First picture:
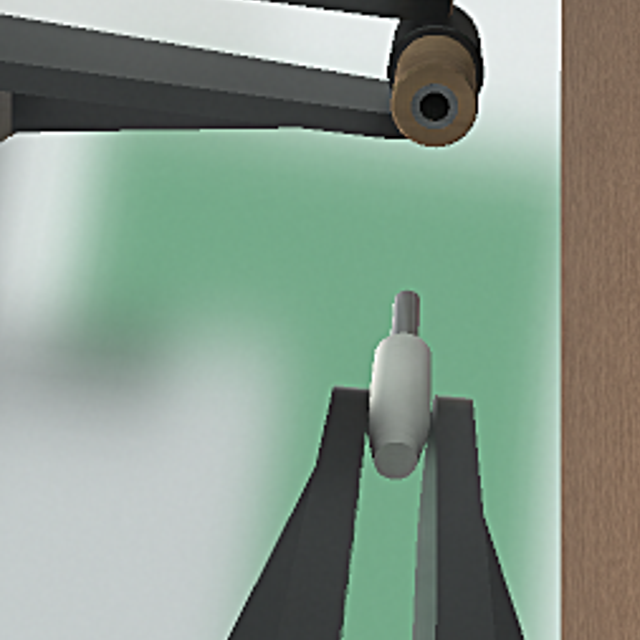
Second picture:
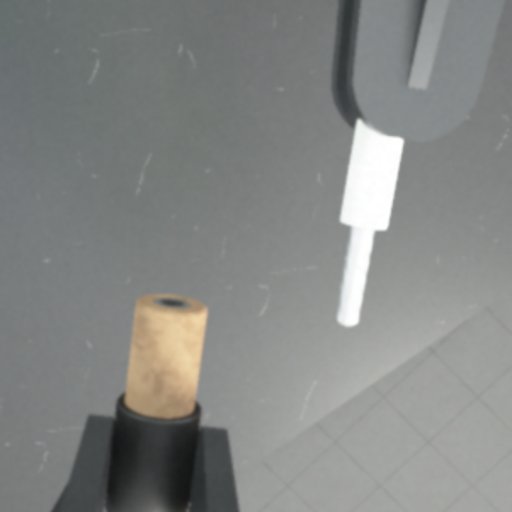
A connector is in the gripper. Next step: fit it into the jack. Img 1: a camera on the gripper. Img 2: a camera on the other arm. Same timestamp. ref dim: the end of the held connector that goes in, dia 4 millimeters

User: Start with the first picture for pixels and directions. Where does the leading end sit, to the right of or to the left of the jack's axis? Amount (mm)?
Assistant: left, 2.3 mm

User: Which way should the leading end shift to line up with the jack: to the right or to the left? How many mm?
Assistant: right, 2.3 mm

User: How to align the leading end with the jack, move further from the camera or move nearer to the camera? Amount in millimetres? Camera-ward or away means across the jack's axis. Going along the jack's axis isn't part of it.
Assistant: nearer, 31.1 mm

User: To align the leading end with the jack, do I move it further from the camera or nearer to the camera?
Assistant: nearer

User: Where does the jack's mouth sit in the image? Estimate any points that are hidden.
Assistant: [434, 106]

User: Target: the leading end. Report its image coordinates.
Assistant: [407, 300]

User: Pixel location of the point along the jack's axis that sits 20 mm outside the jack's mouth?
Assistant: [433, 150]

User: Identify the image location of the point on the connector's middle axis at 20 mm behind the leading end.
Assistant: [402, 365]

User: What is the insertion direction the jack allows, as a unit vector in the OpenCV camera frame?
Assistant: [-0.05, -0.34, 0.94]

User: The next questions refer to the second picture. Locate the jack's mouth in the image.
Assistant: [172, 303]

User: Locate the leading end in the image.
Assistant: [345, 323]

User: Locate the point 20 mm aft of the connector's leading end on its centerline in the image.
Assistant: [365, 213]

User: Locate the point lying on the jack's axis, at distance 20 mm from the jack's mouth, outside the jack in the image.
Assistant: [186, 190]

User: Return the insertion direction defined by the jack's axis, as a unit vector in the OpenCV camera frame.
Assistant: [-0.13, 0.97, 0.21]

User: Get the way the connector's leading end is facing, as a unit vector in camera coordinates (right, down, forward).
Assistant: [-0.13, 0.97, 0.21]

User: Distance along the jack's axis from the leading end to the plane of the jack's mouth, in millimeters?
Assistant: 0.1 mm

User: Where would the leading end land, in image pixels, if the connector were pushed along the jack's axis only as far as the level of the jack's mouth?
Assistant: [345, 324]

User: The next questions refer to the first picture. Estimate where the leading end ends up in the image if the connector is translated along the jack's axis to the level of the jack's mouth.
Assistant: [407, 299]
